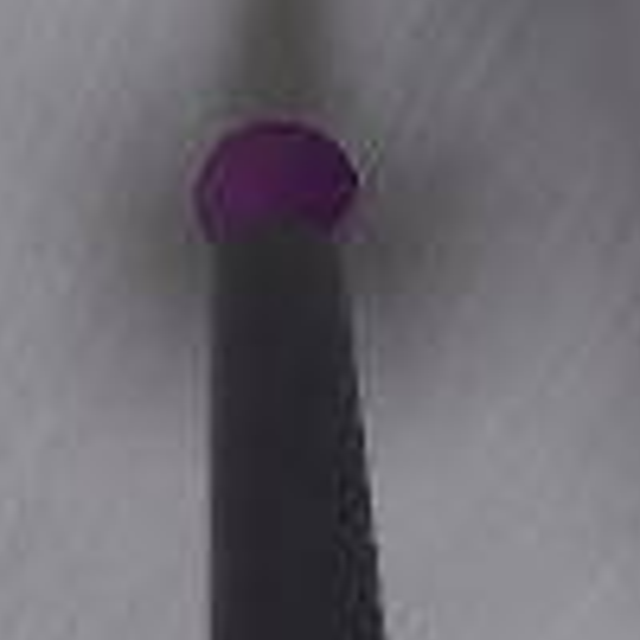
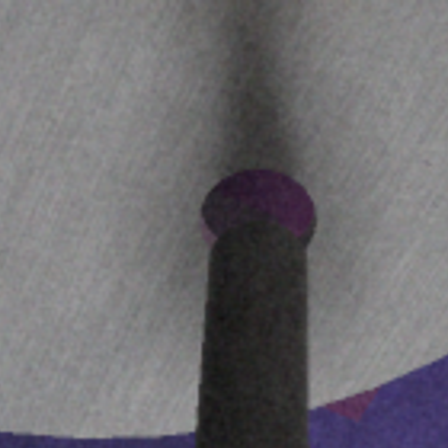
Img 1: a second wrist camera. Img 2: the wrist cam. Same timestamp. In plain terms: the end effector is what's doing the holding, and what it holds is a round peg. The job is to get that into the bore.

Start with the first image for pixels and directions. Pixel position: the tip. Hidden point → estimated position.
[278, 284]

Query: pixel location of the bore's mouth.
[277, 200]

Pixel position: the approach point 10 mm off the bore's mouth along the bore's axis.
[278, 271]

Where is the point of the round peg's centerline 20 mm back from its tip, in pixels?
[286, 430]

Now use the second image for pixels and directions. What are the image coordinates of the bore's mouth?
[257, 220]

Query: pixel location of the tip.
[258, 261]

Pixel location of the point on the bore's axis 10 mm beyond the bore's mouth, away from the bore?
[258, 268]

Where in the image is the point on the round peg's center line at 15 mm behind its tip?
[255, 353]

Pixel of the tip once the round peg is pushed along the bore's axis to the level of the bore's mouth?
[258, 213]

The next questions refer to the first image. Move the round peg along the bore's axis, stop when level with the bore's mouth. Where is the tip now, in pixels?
[277, 211]

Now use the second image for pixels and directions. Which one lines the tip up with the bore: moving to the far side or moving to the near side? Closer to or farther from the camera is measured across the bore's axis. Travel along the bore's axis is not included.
far side

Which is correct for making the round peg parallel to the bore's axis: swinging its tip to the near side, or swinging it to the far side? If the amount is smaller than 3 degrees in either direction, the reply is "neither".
far side

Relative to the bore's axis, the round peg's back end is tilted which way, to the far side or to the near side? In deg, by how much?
3.9 degrees to the far side

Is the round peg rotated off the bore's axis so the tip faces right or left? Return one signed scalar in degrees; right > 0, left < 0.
1.3

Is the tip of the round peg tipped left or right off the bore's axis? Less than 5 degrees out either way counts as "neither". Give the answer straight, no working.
neither
